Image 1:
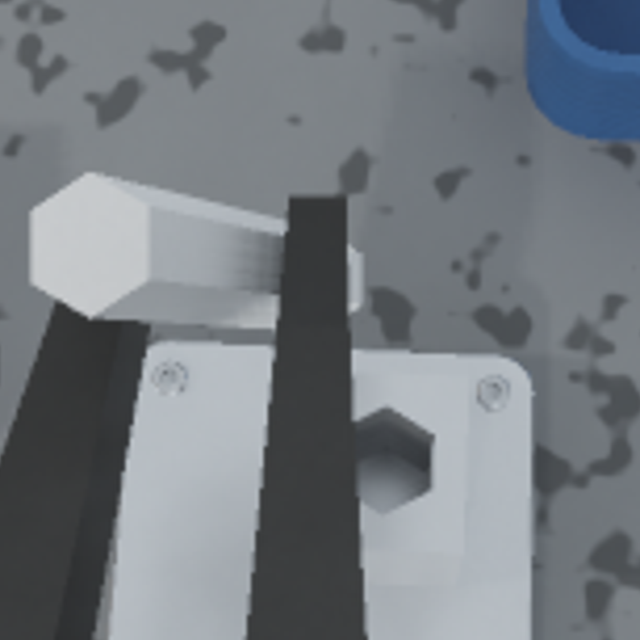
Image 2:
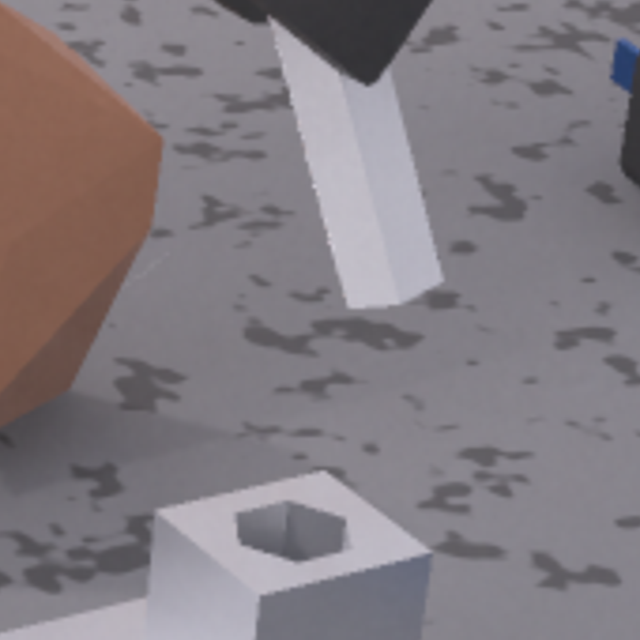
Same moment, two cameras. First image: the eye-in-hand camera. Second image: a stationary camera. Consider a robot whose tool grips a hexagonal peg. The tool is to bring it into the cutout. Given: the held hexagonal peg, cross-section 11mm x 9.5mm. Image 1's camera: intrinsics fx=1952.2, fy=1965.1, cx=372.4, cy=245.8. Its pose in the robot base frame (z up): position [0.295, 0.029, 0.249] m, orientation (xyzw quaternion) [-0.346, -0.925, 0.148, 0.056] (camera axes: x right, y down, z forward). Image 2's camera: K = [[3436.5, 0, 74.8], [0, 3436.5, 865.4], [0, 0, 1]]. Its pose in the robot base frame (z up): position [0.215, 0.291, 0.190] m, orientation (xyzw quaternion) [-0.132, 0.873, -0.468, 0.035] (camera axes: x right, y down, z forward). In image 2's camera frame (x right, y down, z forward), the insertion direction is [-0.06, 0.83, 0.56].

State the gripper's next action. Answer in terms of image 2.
Tilt the hexagonal peg's top 20.4 degrees right, pivoting on its tip. Move the hexagonal peg 0.0069 m left and 0.0153 m toward the camera. Then push it straight in.
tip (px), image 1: (318, 280)
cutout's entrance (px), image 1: (384, 460)
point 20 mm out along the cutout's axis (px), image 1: (386, 420)
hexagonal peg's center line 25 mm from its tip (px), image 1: (246, 269)
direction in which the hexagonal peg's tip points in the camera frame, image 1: [0.25, 0.06, 0.97]
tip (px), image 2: (392, 285)
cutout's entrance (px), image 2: (293, 531)
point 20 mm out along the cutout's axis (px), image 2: (313, 345)
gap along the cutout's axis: 0.0202 m
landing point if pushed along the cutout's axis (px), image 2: (370, 468)
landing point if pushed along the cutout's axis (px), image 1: (323, 331)
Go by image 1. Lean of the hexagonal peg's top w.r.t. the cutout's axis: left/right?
left
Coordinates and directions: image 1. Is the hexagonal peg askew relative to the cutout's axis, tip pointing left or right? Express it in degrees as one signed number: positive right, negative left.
+14.4
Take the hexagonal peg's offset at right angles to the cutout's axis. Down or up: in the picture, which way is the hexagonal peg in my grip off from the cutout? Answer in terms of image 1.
up
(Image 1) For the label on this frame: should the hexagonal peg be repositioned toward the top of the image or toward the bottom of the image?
Bottom
